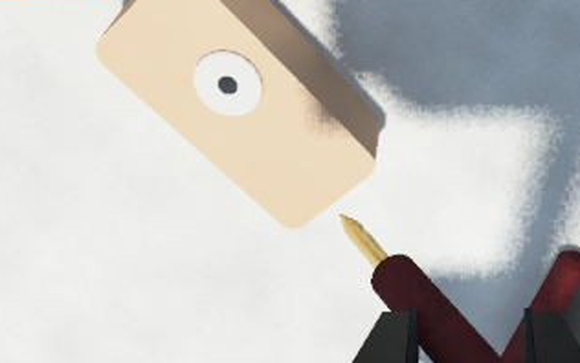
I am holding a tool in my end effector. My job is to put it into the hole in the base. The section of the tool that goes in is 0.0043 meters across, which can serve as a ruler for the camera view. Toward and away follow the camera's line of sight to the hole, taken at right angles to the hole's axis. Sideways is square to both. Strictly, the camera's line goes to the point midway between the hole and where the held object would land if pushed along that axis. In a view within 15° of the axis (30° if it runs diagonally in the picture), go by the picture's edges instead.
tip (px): (341, 215)
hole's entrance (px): (227, 85)
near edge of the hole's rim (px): (230, 76)
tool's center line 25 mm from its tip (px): (390, 272)
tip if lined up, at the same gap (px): (192, 164)
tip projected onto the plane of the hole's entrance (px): (356, 132)
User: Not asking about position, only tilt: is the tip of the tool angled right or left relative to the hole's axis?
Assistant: left
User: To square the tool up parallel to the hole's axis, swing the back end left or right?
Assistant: left
